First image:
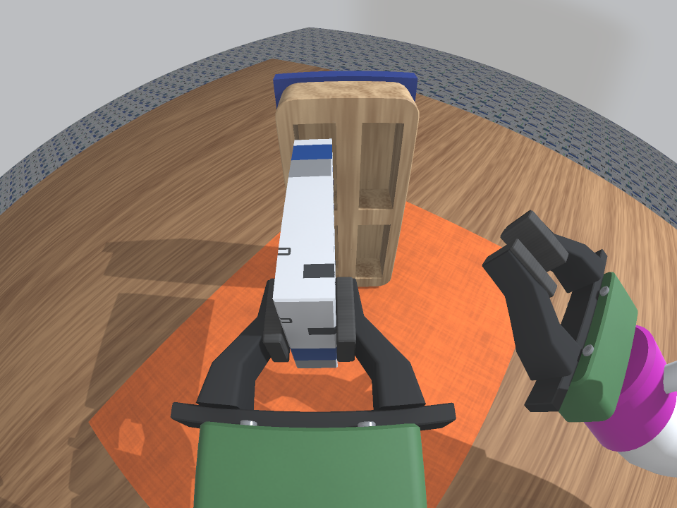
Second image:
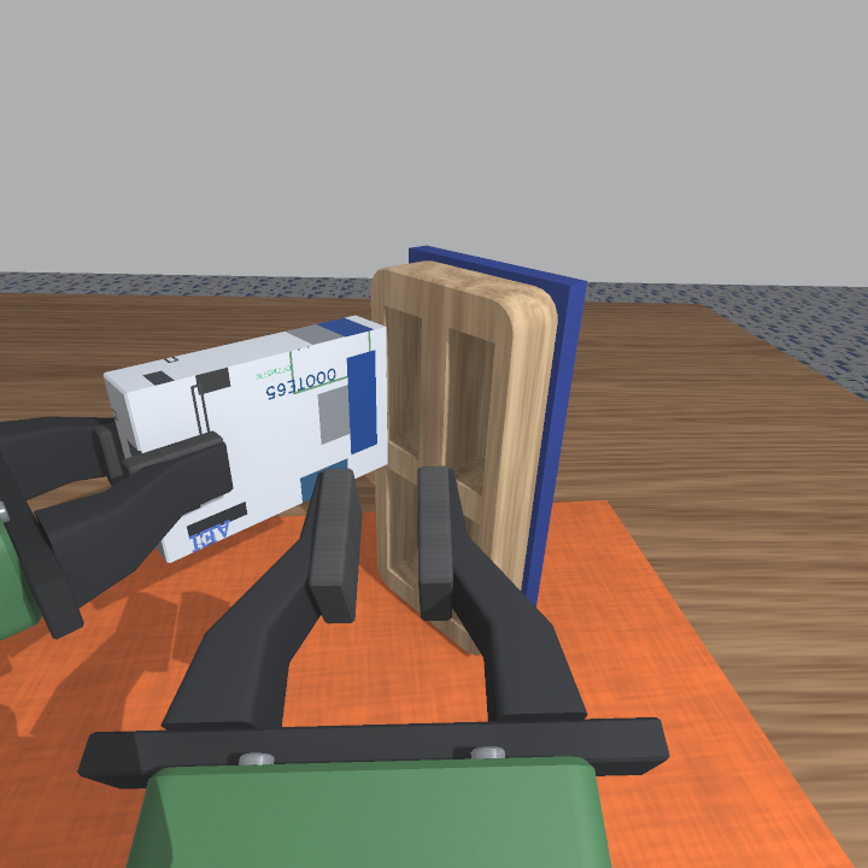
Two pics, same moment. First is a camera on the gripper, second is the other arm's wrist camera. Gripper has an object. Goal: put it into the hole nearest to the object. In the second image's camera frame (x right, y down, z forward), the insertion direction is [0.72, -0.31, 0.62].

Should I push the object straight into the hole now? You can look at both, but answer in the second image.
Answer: Yes. It's lined up and straight, so guide it straight in.
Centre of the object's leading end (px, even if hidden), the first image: (316, 185)
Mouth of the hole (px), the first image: (317, 171)
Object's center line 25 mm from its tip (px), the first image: (315, 217)
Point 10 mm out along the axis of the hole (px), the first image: (316, 182)
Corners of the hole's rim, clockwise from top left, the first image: (292, 124), (335, 122), (337, 210), (302, 211)
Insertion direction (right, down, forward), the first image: [-0.02, -0.77, 0.64]
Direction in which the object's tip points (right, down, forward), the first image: [-0.02, -0.77, 0.64]
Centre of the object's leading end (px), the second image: (373, 391)
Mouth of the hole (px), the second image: (402, 385)
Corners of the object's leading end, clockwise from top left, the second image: (358, 317), (386, 327), (387, 461), (362, 446)
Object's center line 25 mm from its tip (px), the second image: (319, 410)
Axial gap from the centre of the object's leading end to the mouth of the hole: 14.8 mm
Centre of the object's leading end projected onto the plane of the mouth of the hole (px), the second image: (402, 382)
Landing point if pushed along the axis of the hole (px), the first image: (317, 169)

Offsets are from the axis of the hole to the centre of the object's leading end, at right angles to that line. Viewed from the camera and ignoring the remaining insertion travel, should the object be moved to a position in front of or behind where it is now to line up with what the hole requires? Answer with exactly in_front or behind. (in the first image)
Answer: behind

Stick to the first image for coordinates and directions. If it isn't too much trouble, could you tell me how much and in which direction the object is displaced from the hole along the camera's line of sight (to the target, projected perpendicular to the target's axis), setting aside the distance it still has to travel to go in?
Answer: 1.5 mm toward the camera
